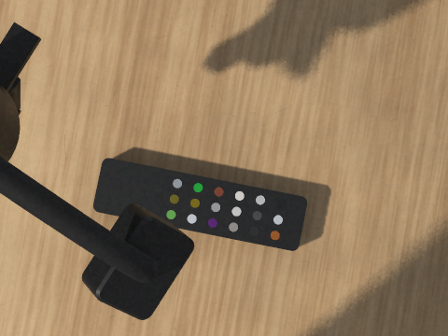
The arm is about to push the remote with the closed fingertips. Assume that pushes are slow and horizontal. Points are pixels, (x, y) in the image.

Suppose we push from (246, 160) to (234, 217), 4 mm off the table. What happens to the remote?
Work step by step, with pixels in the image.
In the image, it goes mostly down.
The center of mass is at (200, 204).
The push's line passes right of the center of mass.
Pushing down, right of the center of mass, turns it clockwise.
Answer: It slides, and turns clockwise by about 25° (seen from above).
